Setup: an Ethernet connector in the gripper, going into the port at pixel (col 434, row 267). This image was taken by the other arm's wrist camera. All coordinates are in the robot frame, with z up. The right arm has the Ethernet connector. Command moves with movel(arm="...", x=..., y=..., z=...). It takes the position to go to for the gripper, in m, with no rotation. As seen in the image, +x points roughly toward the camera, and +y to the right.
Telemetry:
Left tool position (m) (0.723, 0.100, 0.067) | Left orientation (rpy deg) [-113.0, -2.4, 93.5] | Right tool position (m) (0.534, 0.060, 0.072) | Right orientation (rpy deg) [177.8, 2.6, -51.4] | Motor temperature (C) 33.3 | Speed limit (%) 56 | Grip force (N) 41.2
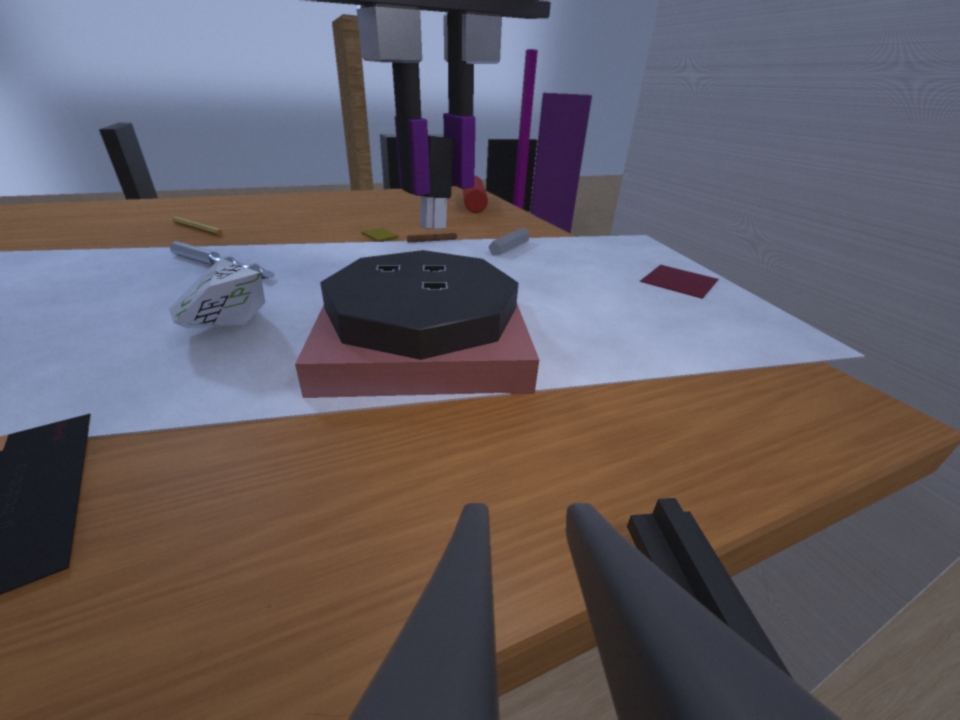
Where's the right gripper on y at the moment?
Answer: 0.060
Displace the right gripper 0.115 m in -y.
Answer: movel(arm="right", x=0.534, y=-0.055, z=0.072)
